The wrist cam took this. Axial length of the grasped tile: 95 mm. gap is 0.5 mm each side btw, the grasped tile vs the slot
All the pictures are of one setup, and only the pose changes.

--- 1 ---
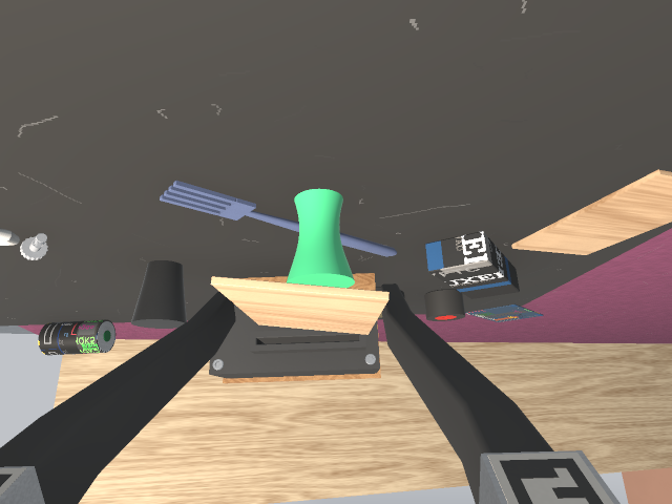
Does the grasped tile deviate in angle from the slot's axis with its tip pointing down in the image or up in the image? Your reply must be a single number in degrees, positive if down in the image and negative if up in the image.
-2
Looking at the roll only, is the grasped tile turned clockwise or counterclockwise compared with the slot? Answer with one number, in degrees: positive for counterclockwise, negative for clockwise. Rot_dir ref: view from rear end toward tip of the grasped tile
-7
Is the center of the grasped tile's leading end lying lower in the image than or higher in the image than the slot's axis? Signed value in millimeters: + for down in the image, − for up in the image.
-3.0
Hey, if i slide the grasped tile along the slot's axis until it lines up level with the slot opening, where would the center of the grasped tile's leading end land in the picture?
(316, 334)
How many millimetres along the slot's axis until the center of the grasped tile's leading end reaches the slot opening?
Unclear from nearly end-on: roughly 1 to 28 mm. A side view would settle it.

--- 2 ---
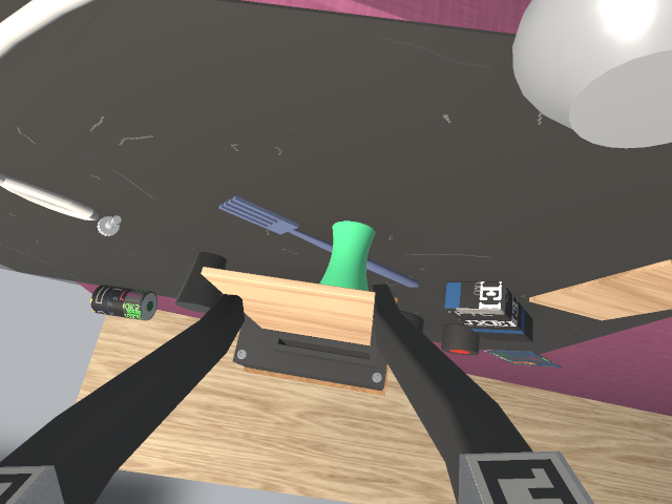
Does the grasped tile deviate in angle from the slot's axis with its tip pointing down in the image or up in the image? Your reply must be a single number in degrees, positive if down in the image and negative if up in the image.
0
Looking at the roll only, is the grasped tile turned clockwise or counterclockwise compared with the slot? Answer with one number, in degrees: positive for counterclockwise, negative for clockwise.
0
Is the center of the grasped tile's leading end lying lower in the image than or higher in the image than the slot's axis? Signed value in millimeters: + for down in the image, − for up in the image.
0.1
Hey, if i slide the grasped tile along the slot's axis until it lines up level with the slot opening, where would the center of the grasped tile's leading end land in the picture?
(323, 348)
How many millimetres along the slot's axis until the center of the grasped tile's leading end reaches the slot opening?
Unclear from nearly end-on: roughly 28 to 57 mm. A side view would settle it.
